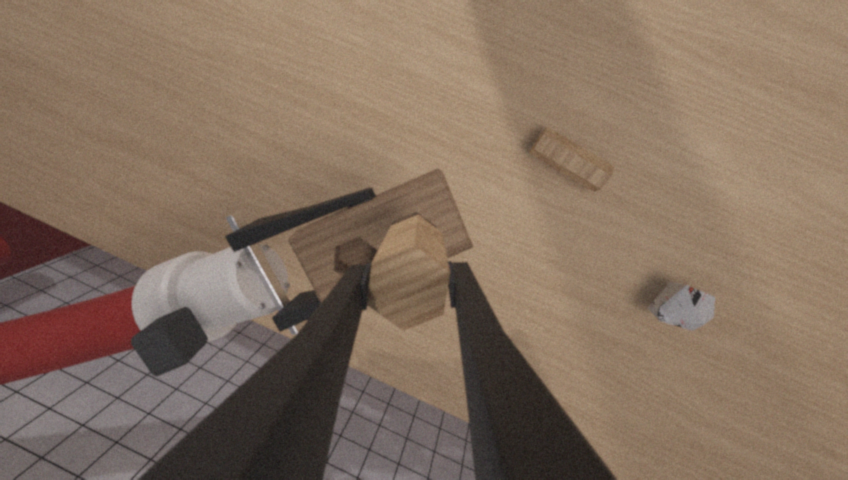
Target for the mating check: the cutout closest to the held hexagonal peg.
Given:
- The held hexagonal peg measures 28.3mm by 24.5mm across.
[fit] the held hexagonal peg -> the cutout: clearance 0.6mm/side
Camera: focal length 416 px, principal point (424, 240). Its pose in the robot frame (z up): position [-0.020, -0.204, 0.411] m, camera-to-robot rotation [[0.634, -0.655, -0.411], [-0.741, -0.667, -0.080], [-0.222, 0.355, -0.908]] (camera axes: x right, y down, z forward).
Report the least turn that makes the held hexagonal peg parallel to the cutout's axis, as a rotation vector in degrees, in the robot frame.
[5, 1, -1]
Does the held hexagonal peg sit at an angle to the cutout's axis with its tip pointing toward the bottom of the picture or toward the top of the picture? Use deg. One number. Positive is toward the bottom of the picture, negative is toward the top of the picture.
3
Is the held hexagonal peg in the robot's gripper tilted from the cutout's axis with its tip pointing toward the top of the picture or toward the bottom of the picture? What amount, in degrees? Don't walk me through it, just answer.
3° down
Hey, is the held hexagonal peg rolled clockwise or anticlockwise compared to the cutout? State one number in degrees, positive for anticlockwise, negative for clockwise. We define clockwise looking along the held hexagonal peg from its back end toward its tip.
-1
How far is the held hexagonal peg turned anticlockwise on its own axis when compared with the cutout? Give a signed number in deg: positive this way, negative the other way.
-1
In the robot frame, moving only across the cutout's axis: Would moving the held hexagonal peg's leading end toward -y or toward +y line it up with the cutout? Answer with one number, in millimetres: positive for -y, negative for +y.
6
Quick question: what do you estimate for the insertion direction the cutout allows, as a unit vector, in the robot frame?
[-0.28, 0.13, -0.95]
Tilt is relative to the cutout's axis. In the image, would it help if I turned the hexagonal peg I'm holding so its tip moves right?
No
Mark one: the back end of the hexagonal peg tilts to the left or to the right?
left
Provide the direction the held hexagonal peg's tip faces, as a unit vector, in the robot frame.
[-0.27, 0.05, -0.96]
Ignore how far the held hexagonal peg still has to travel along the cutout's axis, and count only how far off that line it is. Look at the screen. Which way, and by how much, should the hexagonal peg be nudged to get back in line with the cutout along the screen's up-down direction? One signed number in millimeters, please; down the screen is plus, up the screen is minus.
+8 mm
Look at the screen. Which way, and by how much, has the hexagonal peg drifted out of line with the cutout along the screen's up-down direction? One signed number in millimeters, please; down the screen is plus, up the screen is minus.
-8 mm
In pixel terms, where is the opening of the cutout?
(413, 236)
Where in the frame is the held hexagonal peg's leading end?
(414, 243)
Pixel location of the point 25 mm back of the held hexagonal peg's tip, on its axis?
(413, 255)
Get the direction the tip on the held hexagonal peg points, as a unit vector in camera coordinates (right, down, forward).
[0.01, -0.20, 0.98]
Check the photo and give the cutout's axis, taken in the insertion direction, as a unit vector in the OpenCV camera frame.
[-0.07, -0.24, 0.97]
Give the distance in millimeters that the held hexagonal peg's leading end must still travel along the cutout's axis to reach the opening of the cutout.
Can't tell exactly when looking along the axis: probably 41 to 67 mm. A side view would settle it.
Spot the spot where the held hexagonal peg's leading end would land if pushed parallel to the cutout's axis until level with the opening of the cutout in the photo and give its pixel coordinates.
(411, 223)
